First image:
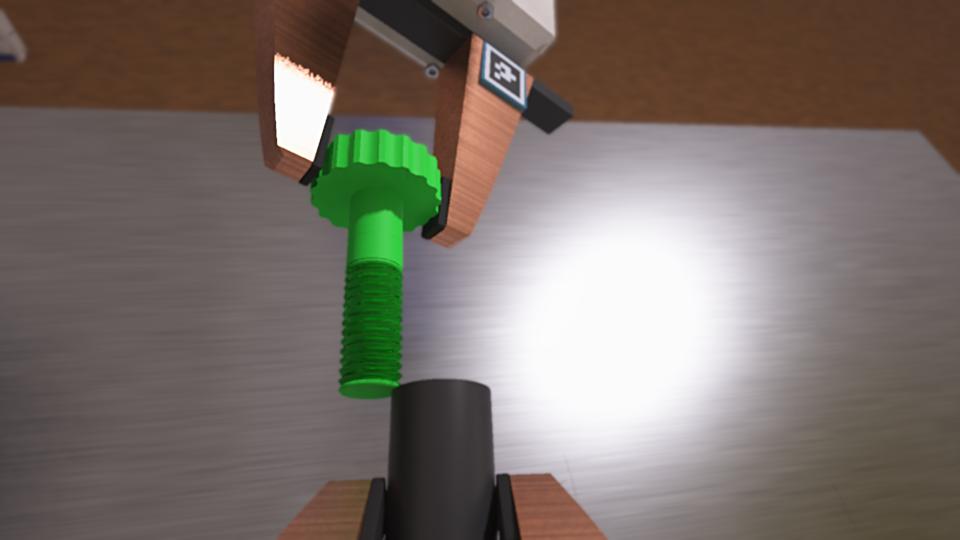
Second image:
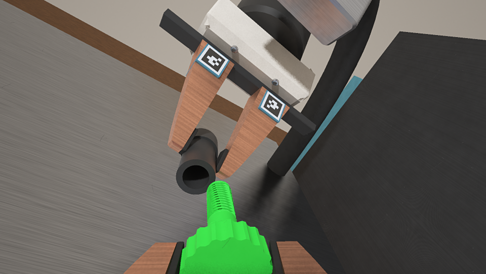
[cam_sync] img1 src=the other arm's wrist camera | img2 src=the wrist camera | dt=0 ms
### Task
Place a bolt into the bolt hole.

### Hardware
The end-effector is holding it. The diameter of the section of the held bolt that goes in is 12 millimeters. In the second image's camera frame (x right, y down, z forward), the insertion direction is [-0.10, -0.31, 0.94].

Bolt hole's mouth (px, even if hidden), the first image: [441, 392]
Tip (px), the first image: [370, 392]
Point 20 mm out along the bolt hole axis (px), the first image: [441, 296]
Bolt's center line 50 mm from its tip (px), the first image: [377, 176]
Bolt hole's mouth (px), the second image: [195, 177]
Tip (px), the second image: [218, 190]
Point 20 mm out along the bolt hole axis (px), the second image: [192, 200]
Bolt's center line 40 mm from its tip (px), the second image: [224, 250]
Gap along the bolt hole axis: 0.3 mm
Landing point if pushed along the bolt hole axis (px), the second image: [218, 190]
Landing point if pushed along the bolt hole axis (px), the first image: [370, 394]
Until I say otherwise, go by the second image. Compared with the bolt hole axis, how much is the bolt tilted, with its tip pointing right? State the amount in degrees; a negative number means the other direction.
-2
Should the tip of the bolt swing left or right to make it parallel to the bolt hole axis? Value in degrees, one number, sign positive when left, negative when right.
-2
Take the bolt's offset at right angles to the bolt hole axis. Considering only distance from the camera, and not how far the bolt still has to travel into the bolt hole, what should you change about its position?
Move it closer to the camera
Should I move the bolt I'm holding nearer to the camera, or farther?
I should move it nearer.
